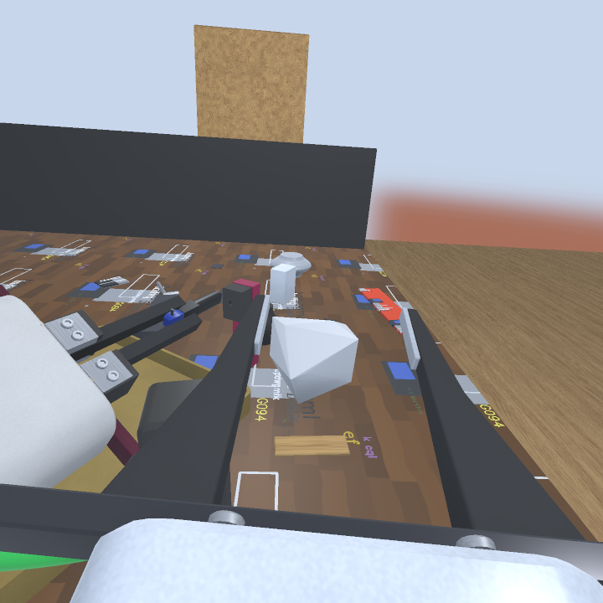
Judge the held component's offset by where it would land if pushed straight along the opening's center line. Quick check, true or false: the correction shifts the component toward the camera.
False
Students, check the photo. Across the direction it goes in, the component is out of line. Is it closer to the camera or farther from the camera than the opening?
Closer
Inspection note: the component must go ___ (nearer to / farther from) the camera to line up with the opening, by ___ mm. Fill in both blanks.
Farther from, 4.5 mm
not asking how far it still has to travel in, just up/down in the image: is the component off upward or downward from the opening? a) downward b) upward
b
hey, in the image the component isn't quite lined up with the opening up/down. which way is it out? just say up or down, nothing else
up
